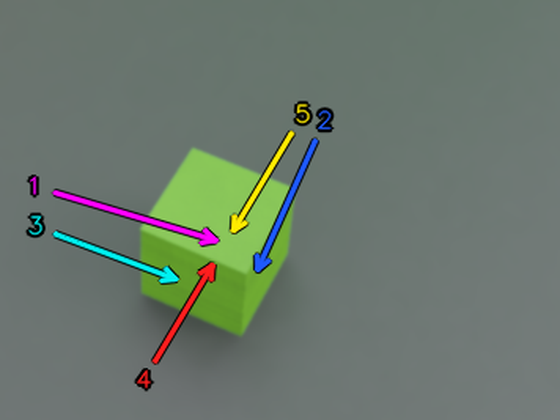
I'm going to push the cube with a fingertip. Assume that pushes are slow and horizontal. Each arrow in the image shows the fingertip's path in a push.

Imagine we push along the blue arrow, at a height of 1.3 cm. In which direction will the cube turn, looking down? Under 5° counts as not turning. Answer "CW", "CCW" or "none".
CW
